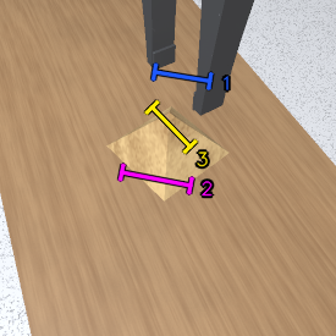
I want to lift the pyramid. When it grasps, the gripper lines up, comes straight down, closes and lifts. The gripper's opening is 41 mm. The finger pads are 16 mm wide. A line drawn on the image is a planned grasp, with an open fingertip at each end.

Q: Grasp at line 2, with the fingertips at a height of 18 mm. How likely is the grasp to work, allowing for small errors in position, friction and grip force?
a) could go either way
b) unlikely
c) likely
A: b
